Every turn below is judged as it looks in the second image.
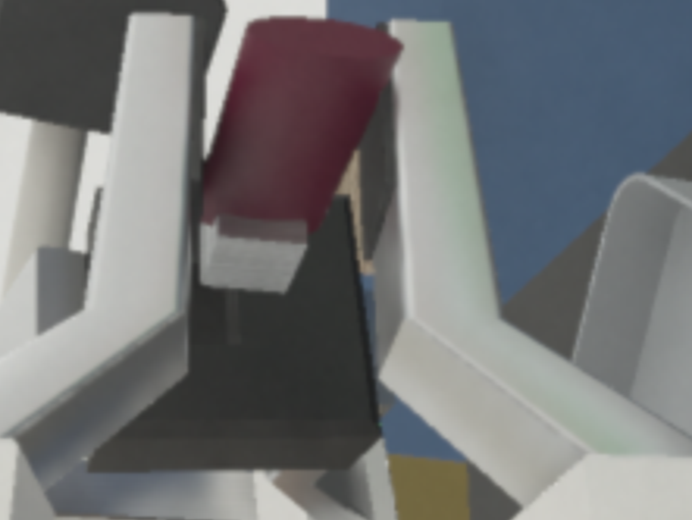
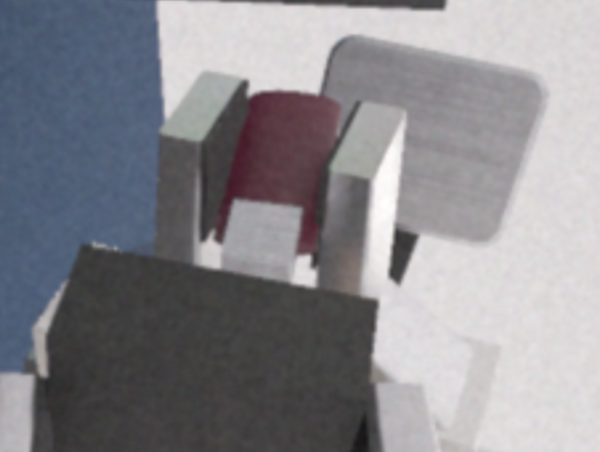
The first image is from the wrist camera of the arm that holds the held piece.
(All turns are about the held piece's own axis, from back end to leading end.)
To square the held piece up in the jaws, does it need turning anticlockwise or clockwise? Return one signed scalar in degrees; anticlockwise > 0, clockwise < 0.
1

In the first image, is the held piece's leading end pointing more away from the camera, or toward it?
away

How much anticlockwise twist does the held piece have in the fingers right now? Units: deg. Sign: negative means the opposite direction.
-1
